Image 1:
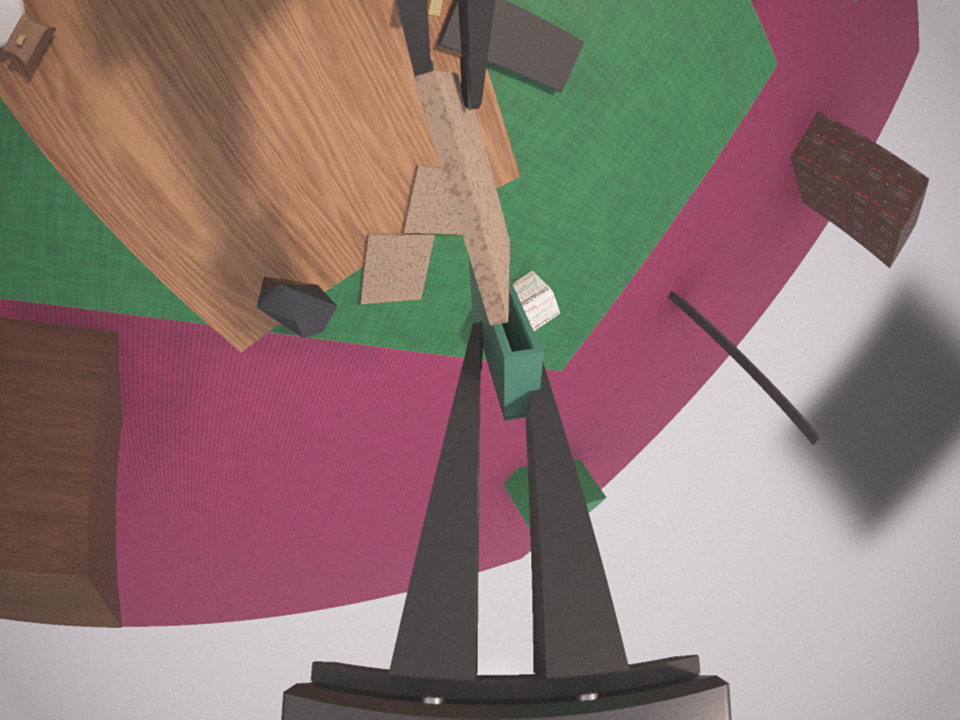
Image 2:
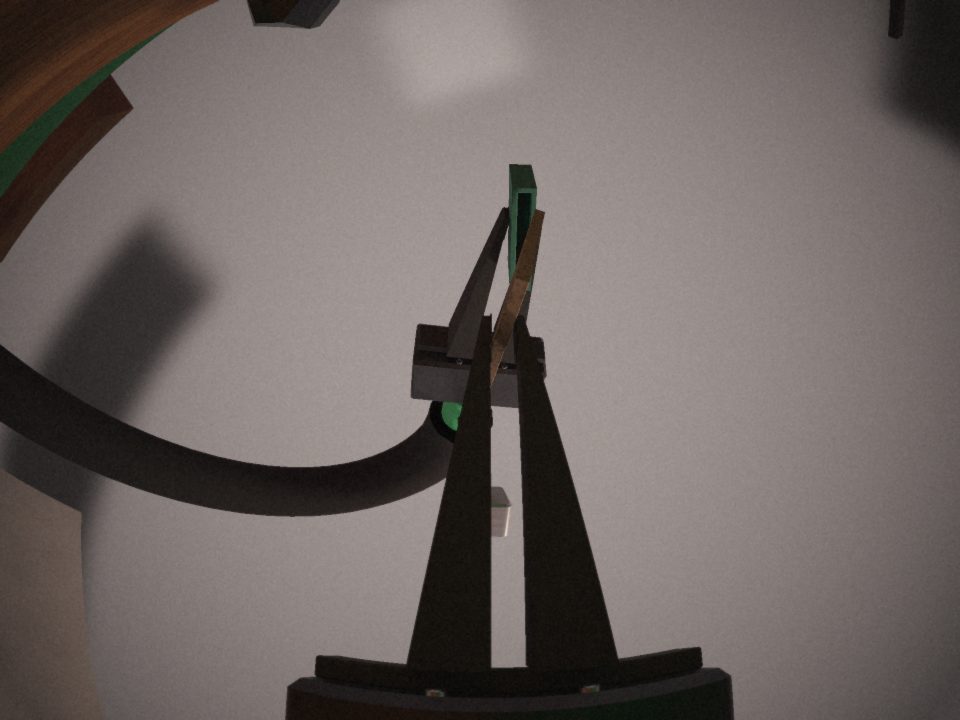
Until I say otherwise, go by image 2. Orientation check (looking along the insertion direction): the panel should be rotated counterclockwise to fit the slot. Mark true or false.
True
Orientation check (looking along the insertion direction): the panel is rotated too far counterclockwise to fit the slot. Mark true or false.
False
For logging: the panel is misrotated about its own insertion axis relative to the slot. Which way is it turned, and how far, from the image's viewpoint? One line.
clockwise 14 degrees
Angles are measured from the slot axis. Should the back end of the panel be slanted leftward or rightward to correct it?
It should be slanted rightward.
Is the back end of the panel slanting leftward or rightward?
It slants leftward.
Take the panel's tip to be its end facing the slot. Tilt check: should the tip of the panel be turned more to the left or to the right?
left
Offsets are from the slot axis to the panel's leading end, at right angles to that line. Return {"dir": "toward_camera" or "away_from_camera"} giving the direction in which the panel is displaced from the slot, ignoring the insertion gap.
{"dir": "away_from_camera"}
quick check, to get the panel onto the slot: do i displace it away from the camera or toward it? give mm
toward the camera, 3.5 mm
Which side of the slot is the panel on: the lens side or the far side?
the far side
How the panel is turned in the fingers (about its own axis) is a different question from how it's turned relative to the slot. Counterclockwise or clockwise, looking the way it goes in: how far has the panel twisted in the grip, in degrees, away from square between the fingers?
clockwise, 15 degrees
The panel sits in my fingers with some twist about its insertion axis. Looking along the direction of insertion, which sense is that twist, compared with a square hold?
Clockwise
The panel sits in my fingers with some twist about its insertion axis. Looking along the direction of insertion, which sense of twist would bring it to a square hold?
Counterclockwise
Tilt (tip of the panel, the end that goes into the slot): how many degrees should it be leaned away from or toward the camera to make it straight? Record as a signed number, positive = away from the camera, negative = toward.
-10°
